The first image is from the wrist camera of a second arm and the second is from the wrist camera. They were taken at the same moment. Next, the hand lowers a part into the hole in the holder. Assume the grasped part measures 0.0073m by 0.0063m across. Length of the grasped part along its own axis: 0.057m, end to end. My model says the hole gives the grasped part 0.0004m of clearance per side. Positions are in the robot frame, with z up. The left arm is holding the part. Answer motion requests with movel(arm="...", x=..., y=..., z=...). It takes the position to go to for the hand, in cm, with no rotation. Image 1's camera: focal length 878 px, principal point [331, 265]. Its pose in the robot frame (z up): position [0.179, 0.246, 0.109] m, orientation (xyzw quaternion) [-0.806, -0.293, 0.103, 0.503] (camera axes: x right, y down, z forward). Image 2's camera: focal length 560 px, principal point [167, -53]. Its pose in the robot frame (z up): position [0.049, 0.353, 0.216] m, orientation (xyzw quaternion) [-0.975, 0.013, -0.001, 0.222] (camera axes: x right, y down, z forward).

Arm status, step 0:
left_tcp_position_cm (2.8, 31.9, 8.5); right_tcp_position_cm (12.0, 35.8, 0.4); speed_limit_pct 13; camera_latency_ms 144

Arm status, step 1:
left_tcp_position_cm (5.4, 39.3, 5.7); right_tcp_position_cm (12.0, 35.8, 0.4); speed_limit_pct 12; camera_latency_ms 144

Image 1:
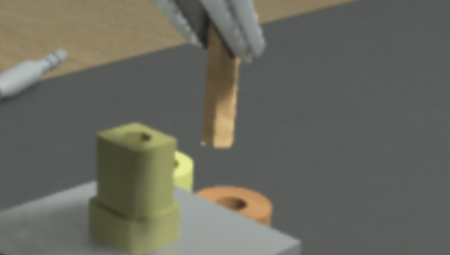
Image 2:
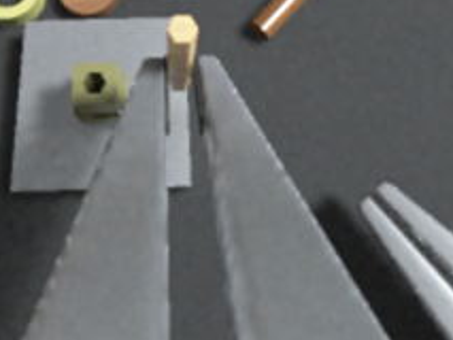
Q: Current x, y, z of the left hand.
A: (5.4, 39.3, 5.7)
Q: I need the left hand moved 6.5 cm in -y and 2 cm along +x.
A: movel(arm="left", x=7.4, y=32.8, z=5.7)
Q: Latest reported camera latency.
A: 144 ms
